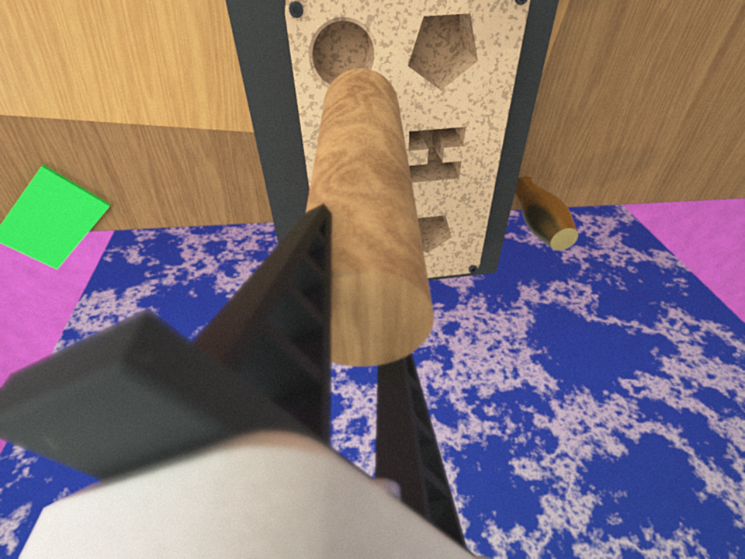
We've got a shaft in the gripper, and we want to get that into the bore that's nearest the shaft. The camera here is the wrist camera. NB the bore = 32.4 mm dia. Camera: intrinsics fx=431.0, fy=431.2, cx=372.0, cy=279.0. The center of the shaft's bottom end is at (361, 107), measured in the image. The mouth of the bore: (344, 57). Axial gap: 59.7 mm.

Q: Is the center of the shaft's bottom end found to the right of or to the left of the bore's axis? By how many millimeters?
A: Right, 1 mm
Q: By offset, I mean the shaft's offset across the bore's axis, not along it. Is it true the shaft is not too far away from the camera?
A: No
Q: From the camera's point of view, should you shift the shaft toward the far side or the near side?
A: The near side
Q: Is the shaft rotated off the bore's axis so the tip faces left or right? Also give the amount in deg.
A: Right, 7°
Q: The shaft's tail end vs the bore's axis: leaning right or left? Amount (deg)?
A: Left, 7°
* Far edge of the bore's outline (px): (353, 88)
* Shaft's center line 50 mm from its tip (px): (361, 165)
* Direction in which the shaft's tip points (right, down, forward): [-0.02, -0.68, 0.73]
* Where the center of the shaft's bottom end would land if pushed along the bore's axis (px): (347, 64)
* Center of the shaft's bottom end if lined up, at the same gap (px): (356, 99)
